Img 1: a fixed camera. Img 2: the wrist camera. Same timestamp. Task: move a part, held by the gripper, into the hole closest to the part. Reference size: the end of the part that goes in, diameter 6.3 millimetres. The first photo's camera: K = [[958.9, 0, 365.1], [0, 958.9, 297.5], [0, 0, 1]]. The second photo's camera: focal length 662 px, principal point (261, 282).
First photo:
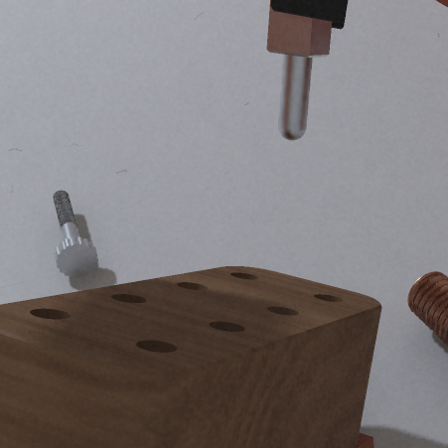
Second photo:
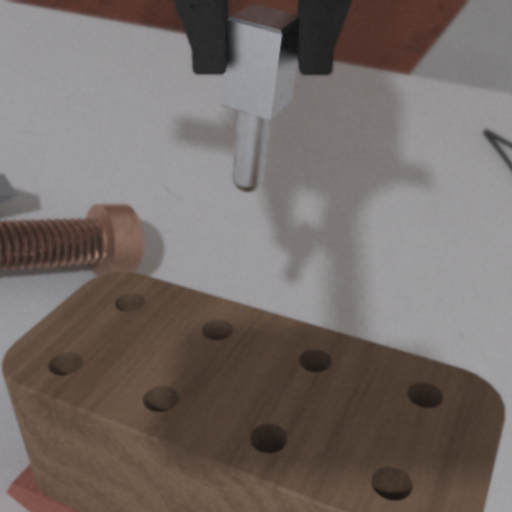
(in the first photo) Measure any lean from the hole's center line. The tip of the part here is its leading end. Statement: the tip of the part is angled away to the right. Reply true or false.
true
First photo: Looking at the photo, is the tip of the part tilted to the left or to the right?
To the right.
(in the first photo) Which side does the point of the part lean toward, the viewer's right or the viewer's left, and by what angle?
The viewer's right, 4°
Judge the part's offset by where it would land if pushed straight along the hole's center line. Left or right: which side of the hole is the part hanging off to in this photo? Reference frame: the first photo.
left
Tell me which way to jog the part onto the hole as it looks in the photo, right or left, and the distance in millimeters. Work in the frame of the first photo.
Right, 4.2 millimeters
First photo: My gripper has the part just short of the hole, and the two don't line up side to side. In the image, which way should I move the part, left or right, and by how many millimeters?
Right, 4.2 mm
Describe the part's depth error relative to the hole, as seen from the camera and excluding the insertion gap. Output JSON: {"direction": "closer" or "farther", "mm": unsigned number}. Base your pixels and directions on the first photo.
{"direction": "closer", "mm": 7.3}
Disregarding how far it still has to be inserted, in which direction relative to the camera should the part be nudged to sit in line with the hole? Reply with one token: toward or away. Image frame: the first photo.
away
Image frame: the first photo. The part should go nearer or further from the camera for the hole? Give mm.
Further, 7.3 mm.
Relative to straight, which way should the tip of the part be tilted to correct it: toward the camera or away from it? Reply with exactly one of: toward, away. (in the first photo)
toward
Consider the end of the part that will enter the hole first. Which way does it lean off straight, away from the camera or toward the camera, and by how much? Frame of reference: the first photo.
Away from the camera, 6°
